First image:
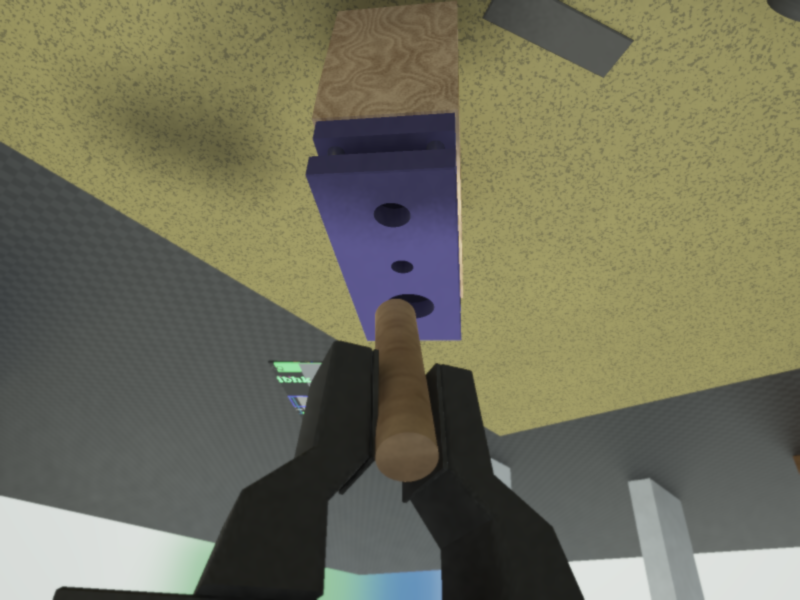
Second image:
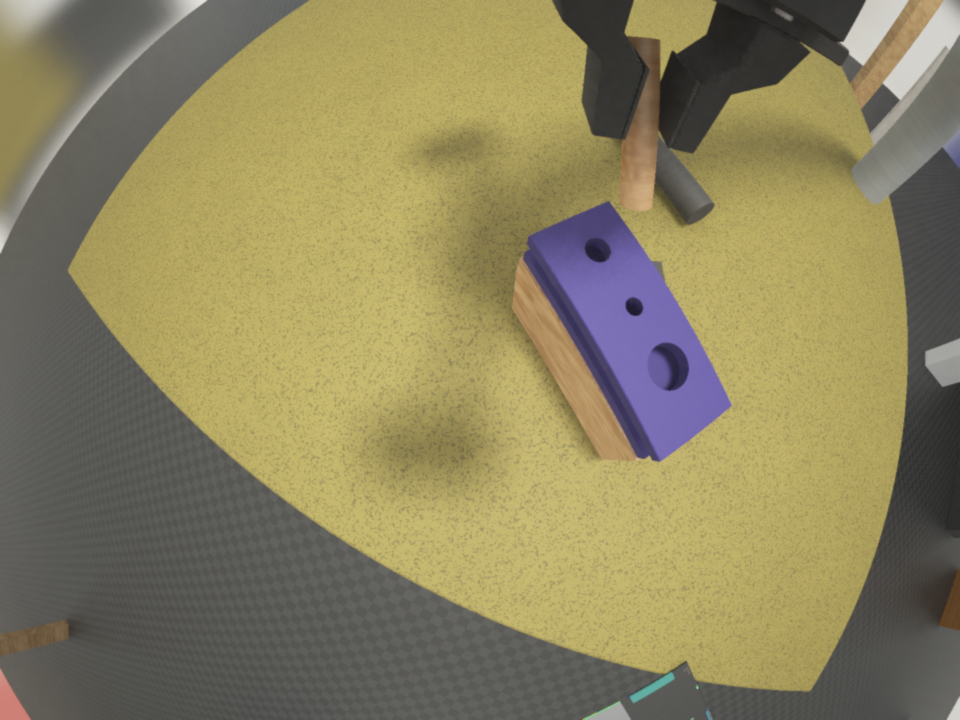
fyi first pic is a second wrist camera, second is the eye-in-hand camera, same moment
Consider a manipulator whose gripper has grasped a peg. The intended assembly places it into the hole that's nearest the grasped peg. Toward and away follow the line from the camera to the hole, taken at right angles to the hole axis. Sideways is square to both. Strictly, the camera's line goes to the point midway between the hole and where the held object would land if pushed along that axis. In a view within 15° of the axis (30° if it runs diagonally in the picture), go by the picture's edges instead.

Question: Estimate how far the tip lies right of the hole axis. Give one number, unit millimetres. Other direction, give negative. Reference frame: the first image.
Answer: +2.7

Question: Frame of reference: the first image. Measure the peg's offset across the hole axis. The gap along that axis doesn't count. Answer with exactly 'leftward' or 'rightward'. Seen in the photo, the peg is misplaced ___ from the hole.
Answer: rightward

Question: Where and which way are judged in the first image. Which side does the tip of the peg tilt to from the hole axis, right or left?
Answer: left

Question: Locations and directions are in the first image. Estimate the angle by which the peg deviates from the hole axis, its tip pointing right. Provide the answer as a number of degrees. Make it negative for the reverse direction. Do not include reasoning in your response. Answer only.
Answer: -3

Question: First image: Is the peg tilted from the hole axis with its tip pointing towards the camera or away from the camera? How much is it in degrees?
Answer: away, 34°

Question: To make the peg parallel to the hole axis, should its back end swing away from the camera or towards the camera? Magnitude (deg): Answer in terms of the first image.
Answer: away, 34°

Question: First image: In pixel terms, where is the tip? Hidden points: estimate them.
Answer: (395, 317)

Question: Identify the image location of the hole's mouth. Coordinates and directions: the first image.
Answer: (392, 215)

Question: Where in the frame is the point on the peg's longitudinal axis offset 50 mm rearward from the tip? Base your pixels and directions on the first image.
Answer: (406, 455)

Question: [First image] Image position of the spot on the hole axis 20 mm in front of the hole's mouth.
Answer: (387, 273)

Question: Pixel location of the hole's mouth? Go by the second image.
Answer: (597, 249)

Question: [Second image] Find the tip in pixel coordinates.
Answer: (635, 203)

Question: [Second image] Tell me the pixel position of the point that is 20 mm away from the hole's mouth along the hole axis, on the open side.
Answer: (614, 223)

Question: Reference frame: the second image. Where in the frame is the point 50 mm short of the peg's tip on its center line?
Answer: (640, 39)

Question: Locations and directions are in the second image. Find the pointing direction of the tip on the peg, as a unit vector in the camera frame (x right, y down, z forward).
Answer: [0.13, 0.68, 0.72]

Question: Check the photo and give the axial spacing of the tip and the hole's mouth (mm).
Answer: 32.6 mm

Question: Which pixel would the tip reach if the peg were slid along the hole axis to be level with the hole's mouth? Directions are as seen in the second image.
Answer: (604, 249)

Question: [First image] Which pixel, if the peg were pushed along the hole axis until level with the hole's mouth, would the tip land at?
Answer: (401, 217)

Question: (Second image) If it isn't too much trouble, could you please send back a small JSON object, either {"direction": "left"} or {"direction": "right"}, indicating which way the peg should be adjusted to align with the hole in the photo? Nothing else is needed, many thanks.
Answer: {"direction": "left"}

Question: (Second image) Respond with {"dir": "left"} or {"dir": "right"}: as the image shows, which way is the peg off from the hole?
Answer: {"dir": "right"}
